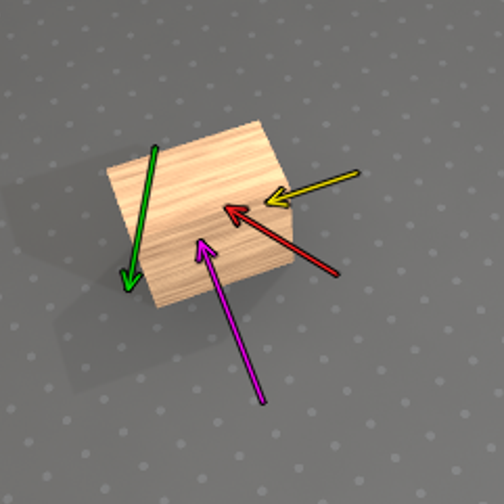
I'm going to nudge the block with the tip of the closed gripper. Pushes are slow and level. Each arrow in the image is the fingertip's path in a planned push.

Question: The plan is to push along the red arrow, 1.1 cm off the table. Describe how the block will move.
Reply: It slides, and turns counterclockwise by about 45° (seen from above).
